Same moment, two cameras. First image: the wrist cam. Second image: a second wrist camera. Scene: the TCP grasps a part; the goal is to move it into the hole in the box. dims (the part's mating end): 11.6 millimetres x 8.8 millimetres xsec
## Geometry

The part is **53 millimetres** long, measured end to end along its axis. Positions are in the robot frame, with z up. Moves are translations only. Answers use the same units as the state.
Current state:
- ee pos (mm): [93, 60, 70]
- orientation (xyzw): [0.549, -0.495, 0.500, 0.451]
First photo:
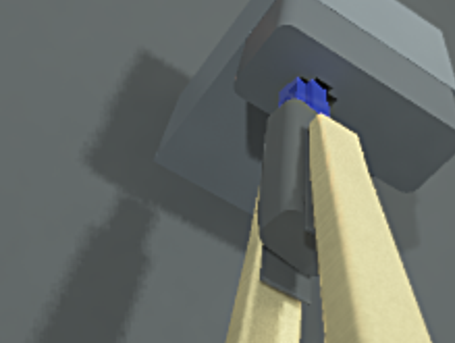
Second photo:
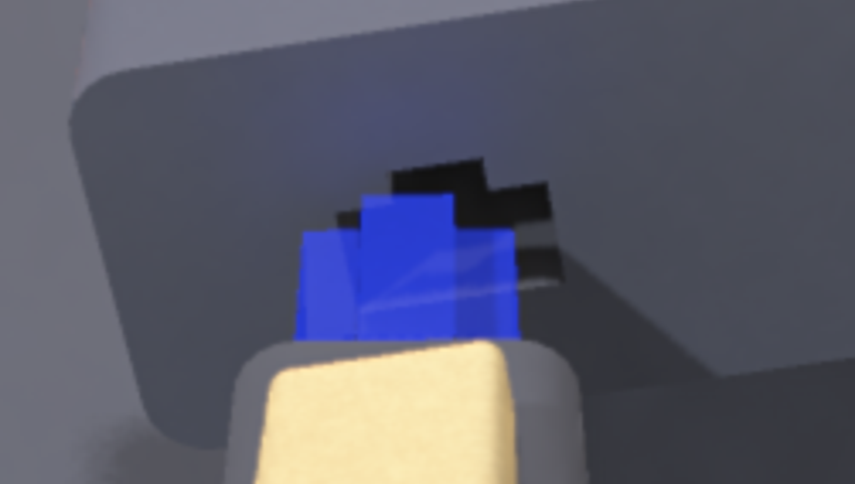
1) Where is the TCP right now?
[93, 60, 70]
